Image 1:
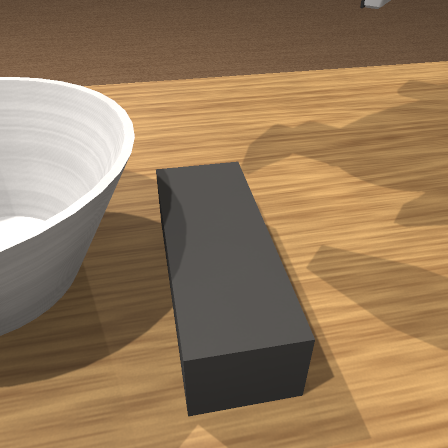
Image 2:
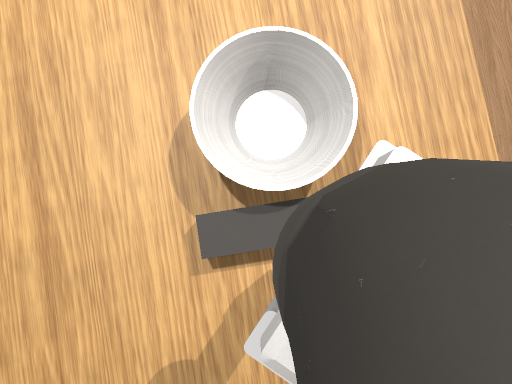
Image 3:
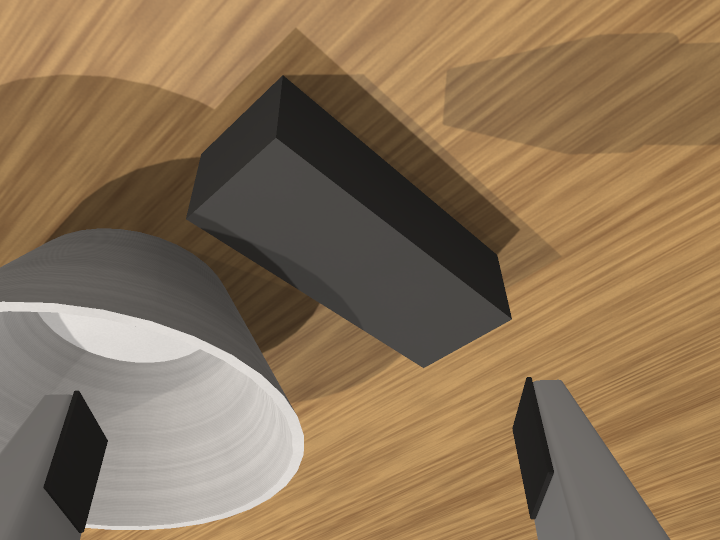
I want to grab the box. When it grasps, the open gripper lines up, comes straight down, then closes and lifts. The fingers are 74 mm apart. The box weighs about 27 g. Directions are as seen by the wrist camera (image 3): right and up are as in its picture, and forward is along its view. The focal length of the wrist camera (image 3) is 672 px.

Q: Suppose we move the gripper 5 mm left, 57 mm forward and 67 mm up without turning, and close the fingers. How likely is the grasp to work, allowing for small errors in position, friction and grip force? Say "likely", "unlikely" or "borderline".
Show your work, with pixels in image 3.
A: Open fingertips: (163, 110) and (448, 101)
Their height above the table: 13 mm
Way in: clear.
The fingers overlap it by 16 mm from their tips.
They meet a corner or a slope.
That's too steep for friction to hold.
Answer: unlikely

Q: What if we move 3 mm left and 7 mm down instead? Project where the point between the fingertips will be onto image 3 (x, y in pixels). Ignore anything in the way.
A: (290, 449)

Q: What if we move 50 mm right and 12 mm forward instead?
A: (570, 397)
